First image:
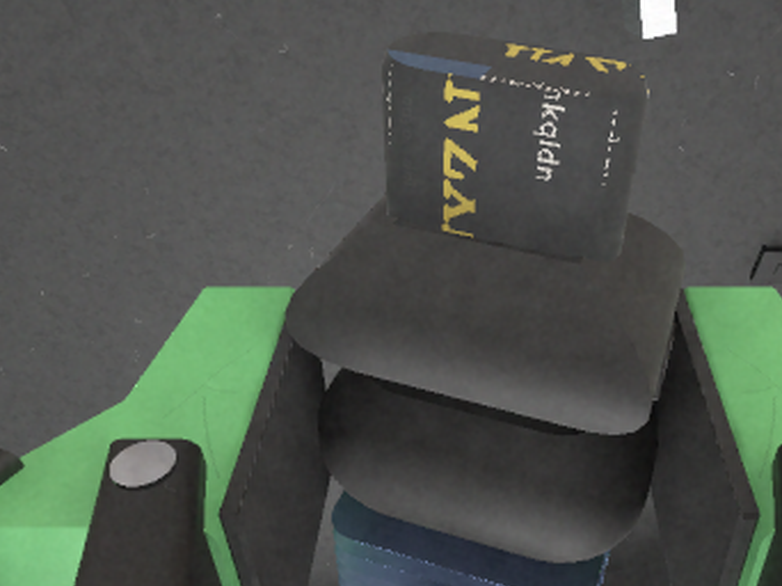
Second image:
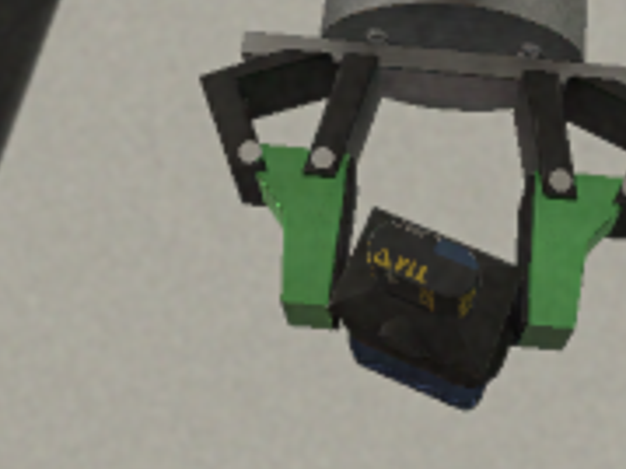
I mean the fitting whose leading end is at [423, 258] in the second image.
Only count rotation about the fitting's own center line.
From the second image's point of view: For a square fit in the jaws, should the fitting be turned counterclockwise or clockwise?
Counterclockwise

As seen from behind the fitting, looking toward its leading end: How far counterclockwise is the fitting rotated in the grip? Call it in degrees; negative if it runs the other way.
18

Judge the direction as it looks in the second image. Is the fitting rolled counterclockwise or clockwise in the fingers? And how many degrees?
18 degrees clockwise

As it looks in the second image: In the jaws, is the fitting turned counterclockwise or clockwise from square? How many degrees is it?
18 degrees clockwise
